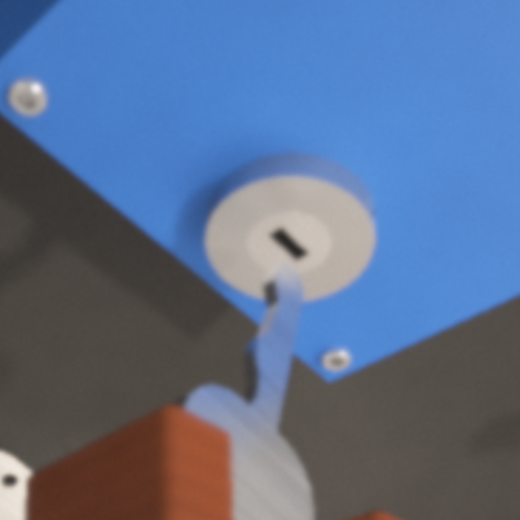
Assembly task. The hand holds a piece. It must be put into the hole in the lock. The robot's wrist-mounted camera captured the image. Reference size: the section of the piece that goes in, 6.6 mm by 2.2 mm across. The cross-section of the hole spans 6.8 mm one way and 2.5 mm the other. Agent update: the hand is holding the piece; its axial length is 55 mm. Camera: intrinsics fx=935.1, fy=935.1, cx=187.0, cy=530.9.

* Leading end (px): [286, 268]
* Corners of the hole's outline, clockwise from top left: [268, 234], [281, 226], [309, 253], [296, 260]
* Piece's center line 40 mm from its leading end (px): [240, 482]
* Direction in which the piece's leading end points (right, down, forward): [0.20, -0.80, 0.56]
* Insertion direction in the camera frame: [0.08, -0.88, 0.47]
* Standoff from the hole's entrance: 7.6 mm
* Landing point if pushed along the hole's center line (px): [288, 229]
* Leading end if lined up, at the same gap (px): [287, 282]
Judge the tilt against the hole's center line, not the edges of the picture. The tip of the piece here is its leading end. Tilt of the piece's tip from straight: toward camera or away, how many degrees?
Away, 7°
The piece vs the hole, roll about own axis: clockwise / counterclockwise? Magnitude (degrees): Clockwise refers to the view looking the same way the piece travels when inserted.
0°
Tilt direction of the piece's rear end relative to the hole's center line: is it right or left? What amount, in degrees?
Left, 6°
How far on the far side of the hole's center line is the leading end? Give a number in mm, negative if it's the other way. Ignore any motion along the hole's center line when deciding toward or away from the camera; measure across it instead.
-2.9
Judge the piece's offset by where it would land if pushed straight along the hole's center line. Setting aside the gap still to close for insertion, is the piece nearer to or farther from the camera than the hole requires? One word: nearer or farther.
nearer
